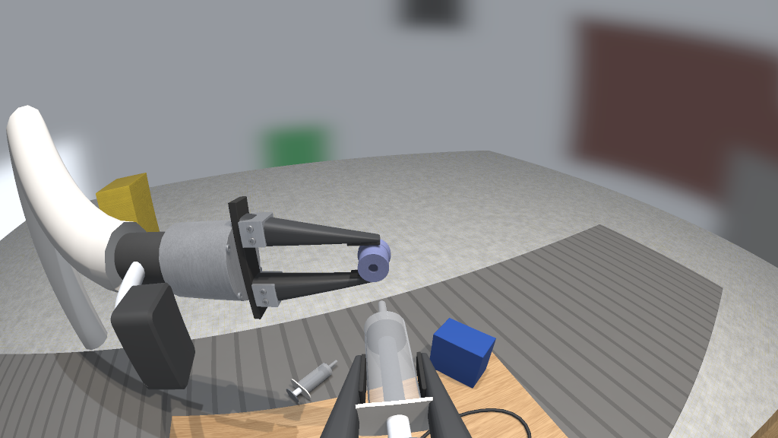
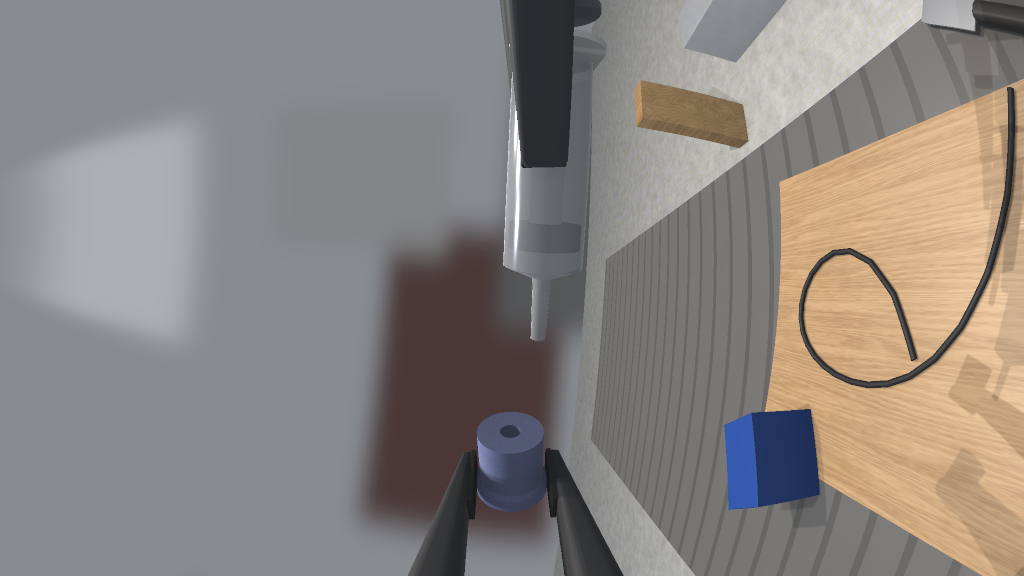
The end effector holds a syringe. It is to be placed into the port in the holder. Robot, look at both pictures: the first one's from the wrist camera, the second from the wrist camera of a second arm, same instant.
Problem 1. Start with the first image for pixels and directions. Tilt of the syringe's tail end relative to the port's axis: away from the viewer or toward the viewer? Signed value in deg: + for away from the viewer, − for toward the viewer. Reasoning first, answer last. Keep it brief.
If it were straight, the syringe would be seen about 33° from end-on
It's seen about 37° from end-on
Its tail end leans 37 - 33 = 4° away from the viewer, so its tip points toward the viewer
Answer: 4
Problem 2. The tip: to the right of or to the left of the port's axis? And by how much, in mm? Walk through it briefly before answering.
Tip at (381, 303), port at (373, 268)
Gap along the axis ≈ 26.6 mm
Pushed straight in, it lands at (381, 279)
Its miss has a component of 9.0 px to the right
Scale that way ≈ 1.67 px/mm
Offset = 9.0 / 1.67 = 5.4 mm
Answer: 5.4 mm right
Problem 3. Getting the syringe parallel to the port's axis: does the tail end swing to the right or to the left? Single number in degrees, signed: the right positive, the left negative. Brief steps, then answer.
Tip at (381, 303)
50 mm back along its center line: (391, 376)
If it were straight, that would be at (381, 371)
The difference has a component of 9.8 px to the right
At about 2.56 px/mm, that's 9.8 / 2.56 = 3.8 mm
Its tail end leans asin(3.8 / 50) = 4° that way, so its tip points to the left
Answer: -4
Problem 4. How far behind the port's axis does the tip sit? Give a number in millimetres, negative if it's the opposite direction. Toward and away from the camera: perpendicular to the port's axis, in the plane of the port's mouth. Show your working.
The first image: tip at (381, 303), port at (373, 268)
The second image: tip at (537, 338), port at (510, 431)
Let g be the gap along the axis, d the offset away from the first image's camera, and s the offset to the right in the first image
s ≈ 5.4 mm
In the first image it looks 18.3 mm out along the axis: 0.45 g + 0.89 d - 0.03 s = 18.3
In the second image it looks 23.7 mm out along the axis: 0.78 g - 0.05 d + 0.63 s = 23.7
Solving: g = 26.5 mm, d = 7.3 mm
Answer: 7.3
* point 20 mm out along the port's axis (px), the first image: (372, 285)
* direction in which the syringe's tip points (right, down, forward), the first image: [-0.09, -0.35, 0.93]
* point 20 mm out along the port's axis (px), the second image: (508, 370)
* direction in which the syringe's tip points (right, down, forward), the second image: [-0.05, 0.97, 0.25]
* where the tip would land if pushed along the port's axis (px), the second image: (536, 420)
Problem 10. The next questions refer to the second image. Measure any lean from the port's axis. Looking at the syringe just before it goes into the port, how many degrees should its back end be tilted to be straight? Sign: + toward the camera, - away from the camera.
+4°
